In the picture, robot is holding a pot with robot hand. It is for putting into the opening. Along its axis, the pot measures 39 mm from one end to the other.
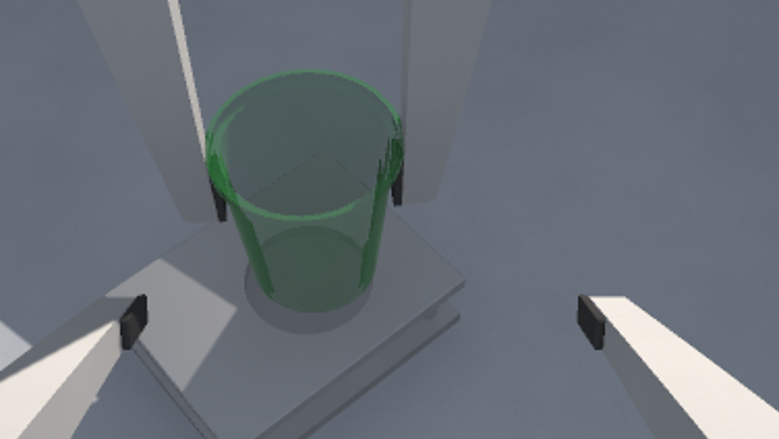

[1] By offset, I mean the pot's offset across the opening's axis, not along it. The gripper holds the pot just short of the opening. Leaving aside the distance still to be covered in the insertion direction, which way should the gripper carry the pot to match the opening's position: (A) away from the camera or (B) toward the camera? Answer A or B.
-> A
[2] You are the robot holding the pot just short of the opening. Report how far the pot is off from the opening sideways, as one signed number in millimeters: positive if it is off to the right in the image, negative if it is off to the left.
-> +2 mm
